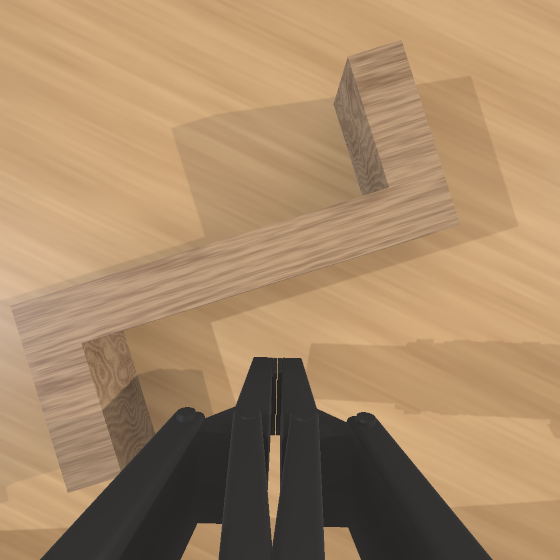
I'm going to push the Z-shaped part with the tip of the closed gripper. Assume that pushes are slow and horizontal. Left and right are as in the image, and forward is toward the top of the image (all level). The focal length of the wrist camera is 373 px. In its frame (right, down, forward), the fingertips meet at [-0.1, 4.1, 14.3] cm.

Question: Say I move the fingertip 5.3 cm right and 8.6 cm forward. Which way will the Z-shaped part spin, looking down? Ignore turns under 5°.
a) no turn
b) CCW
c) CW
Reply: b
